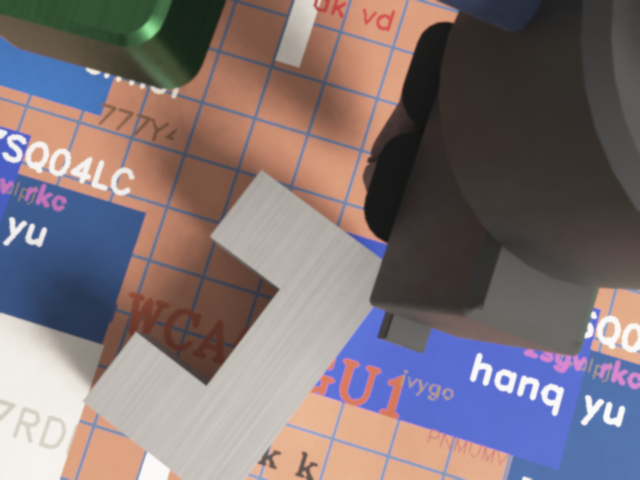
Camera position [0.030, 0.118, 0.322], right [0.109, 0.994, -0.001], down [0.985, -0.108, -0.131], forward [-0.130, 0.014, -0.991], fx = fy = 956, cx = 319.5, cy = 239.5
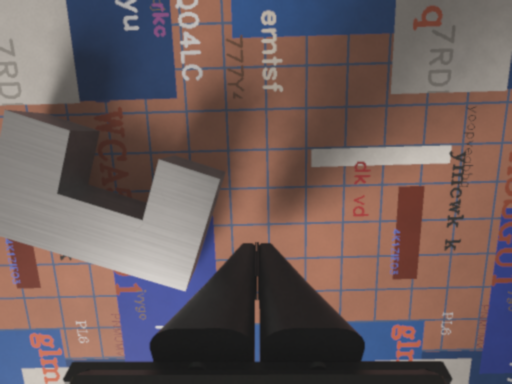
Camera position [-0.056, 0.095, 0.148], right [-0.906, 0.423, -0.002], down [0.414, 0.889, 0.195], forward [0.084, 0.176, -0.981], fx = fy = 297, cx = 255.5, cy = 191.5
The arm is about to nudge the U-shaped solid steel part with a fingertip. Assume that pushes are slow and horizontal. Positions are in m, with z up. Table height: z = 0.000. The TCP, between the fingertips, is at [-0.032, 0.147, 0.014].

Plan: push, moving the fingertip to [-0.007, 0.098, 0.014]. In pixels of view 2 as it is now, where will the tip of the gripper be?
[161, 184]

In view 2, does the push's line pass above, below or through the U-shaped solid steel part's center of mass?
Above it

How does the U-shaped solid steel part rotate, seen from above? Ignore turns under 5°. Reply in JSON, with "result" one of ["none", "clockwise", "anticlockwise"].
{"result": "anticlockwise"}

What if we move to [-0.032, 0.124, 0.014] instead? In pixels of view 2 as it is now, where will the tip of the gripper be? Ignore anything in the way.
[236, 211]

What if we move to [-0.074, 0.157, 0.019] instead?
[348, 241]

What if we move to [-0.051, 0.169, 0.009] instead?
[308, 271]

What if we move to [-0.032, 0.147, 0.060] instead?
[257, 310]

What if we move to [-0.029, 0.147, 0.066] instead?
[248, 324]
